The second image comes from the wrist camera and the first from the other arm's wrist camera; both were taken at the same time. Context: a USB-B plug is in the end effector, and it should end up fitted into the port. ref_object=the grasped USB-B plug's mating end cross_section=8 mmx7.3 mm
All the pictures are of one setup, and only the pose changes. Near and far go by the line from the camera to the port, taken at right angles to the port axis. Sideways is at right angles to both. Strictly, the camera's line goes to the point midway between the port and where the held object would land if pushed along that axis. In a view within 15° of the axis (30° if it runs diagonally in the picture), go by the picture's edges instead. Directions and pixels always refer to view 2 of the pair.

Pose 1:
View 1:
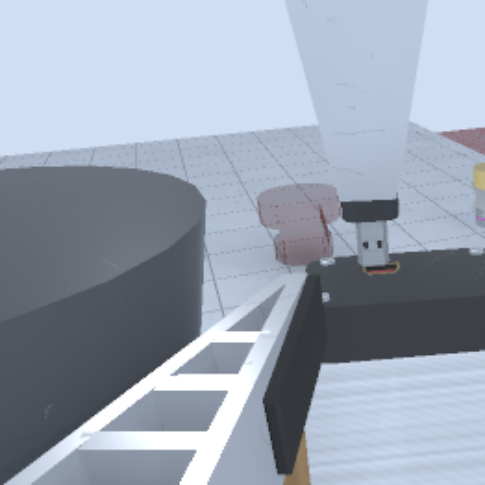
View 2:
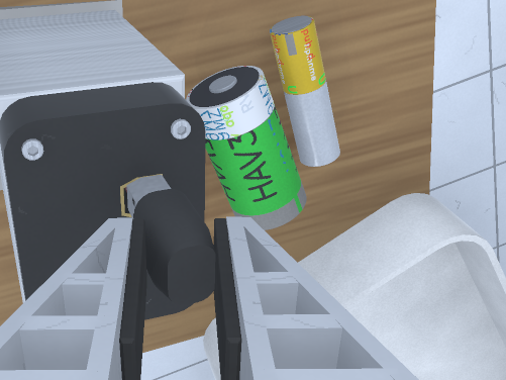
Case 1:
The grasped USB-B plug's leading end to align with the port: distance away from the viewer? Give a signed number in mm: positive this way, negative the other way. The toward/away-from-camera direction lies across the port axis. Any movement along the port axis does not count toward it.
1.6
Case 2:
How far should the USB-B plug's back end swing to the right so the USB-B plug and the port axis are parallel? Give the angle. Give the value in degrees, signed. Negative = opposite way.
0.0
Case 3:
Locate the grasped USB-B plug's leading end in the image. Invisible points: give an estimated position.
(144, 194)
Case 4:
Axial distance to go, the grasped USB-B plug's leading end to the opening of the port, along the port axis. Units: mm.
1.8 mm

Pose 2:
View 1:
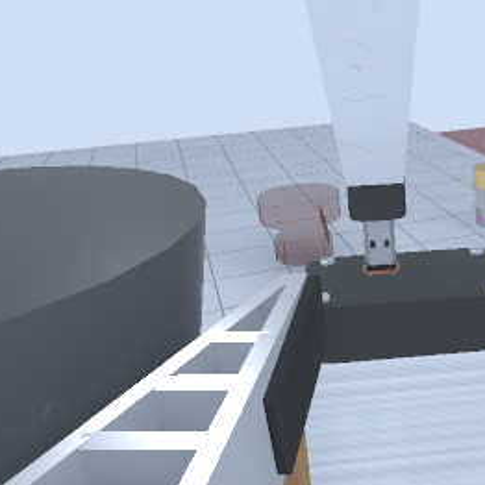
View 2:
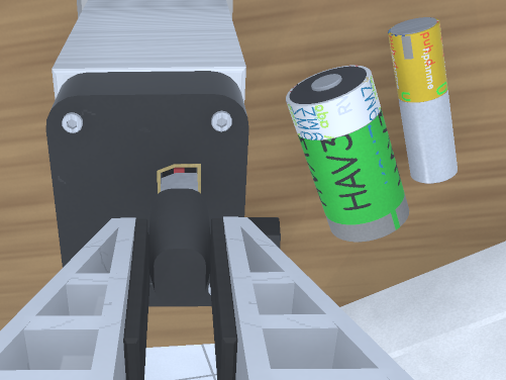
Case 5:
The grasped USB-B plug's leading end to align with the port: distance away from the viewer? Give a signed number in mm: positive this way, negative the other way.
0.0
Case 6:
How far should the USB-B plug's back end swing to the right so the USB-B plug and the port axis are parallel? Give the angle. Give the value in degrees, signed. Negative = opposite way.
0.0
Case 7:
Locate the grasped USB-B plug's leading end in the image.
(179, 189)
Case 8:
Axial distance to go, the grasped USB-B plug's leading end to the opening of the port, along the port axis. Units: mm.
2.0 mm

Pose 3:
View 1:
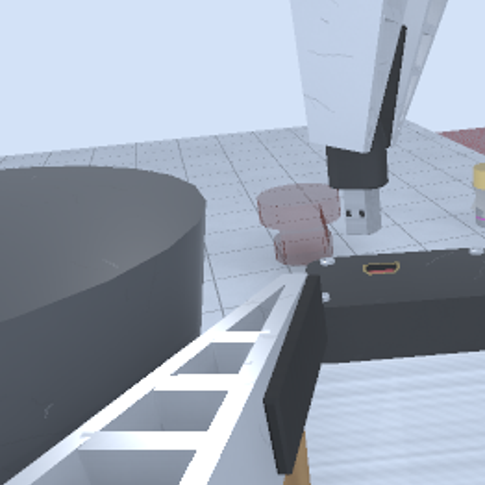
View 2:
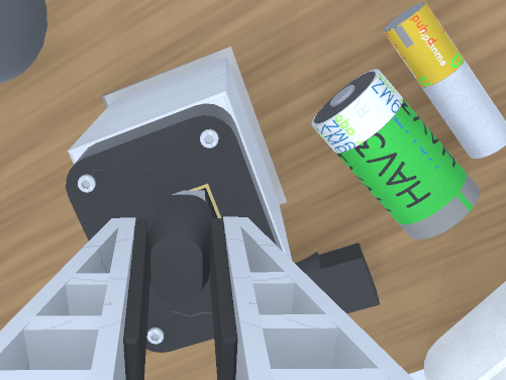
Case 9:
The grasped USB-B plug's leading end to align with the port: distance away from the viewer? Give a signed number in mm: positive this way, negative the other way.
3.7
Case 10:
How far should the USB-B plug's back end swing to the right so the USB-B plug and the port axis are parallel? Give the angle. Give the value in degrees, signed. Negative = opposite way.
0.0
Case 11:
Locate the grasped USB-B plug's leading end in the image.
(187, 208)
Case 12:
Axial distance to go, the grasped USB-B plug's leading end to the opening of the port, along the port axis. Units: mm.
10.2 mm

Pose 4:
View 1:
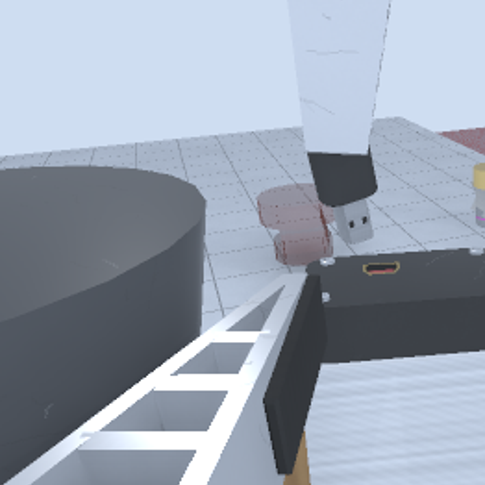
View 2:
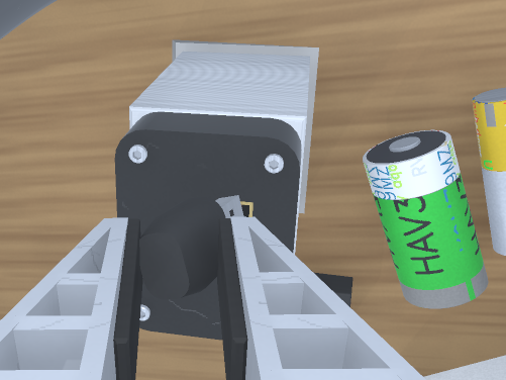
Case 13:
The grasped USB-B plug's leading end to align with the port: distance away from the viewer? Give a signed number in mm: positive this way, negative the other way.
5.3
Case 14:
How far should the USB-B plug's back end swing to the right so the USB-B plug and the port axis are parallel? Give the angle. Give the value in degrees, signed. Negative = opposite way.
15.2
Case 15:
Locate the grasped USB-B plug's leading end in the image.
(227, 216)
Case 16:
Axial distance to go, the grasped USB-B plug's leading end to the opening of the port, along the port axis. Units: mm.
9.1 mm

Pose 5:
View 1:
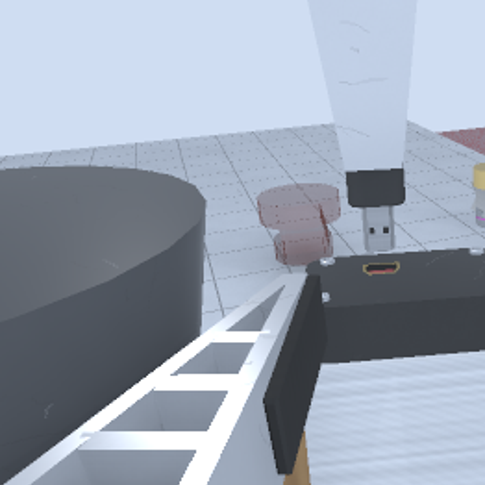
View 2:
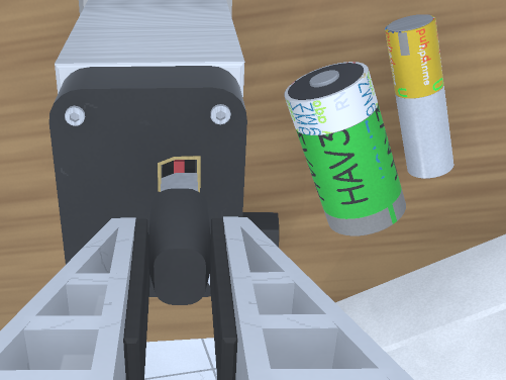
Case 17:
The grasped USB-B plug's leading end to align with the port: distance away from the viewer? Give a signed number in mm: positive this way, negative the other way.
0.0
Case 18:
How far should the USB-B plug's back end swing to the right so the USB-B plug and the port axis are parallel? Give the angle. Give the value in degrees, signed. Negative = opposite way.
0.0
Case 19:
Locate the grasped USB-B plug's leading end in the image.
(179, 189)
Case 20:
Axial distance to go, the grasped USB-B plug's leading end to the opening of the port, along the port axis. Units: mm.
5.5 mm

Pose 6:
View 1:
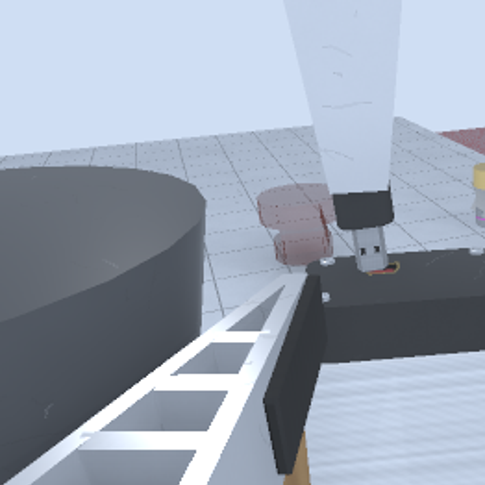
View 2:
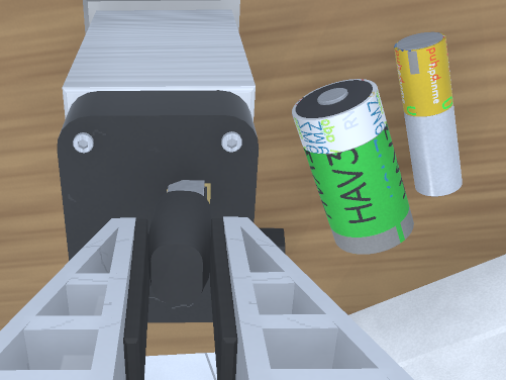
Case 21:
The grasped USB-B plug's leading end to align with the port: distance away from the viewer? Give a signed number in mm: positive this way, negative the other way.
2.1
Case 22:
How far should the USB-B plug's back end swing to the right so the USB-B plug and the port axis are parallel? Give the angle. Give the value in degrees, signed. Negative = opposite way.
3.7
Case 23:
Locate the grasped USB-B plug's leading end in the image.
(186, 197)
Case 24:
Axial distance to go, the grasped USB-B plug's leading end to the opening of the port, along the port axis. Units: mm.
0.9 mm
